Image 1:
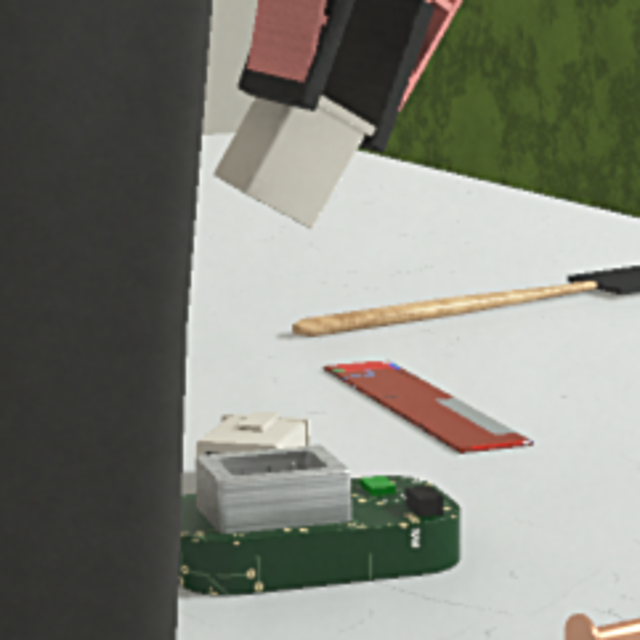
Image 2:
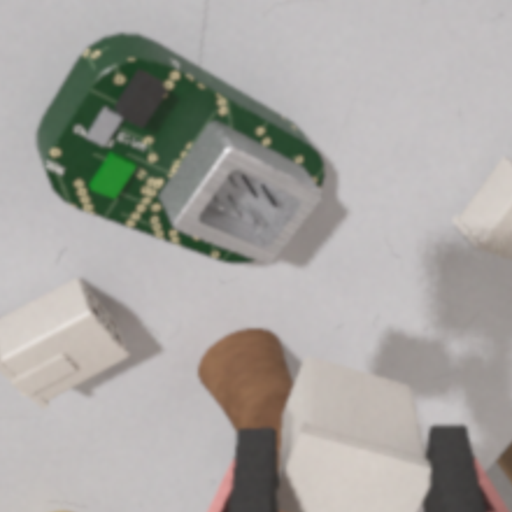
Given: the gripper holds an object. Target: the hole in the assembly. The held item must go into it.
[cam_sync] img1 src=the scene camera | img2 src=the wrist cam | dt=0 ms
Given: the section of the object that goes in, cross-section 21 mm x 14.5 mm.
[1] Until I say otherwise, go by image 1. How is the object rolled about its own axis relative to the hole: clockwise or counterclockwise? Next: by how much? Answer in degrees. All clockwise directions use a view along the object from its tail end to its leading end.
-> 17° counterclockwise

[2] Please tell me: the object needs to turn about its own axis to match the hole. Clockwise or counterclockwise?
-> Clockwise

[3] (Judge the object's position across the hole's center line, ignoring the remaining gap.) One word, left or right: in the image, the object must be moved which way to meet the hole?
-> right

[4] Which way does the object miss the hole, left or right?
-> left

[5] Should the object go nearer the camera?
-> Yes

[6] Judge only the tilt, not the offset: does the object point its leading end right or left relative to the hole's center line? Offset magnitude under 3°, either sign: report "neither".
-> Left

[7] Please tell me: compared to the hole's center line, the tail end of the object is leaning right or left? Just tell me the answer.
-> Right

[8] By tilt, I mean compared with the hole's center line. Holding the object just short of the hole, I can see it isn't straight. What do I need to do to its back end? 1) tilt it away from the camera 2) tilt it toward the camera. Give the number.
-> 2

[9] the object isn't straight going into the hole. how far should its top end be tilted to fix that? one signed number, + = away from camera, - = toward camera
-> -8°

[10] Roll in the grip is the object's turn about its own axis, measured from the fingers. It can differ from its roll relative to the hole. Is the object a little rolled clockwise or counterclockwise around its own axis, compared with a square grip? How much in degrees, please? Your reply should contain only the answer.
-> 19° clockwise
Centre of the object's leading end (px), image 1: [262, 202]
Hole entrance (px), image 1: [272, 462]
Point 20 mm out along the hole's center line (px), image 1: [270, 373]
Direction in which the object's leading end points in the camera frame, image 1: [-0.49, 0.87, 0.04]
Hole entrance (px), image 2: [251, 210]
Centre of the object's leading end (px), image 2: [346, 402]
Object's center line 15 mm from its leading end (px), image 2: [350, 449]
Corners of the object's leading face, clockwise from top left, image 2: [305, 354], [413, 385], [384, 447], [281, 418]
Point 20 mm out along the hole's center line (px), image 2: [285, 264]
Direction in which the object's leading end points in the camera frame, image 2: [-0.07, -0.44, 0.90]
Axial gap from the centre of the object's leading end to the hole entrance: 56.6 mm
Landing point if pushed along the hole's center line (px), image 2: [241, 225]
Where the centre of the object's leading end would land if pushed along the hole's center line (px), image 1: [267, 457]
